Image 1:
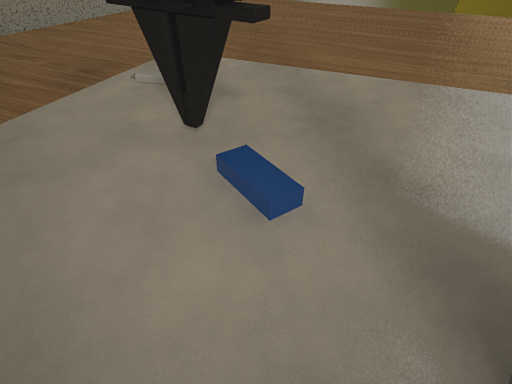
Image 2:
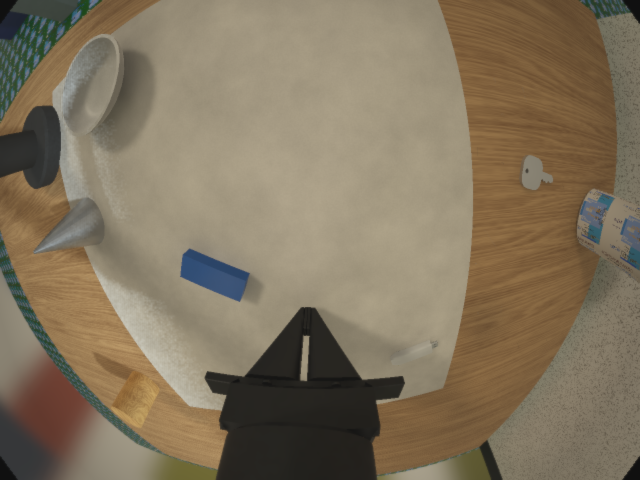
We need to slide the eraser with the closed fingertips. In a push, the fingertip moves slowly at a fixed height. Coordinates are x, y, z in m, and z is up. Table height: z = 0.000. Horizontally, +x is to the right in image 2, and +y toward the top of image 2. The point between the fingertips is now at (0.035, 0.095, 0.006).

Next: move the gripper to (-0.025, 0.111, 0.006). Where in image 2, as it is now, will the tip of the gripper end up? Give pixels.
(227, 289)

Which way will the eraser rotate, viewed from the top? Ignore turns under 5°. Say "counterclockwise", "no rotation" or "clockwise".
clockwise

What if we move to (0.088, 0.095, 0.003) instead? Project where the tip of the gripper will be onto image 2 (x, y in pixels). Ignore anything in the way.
(376, 306)
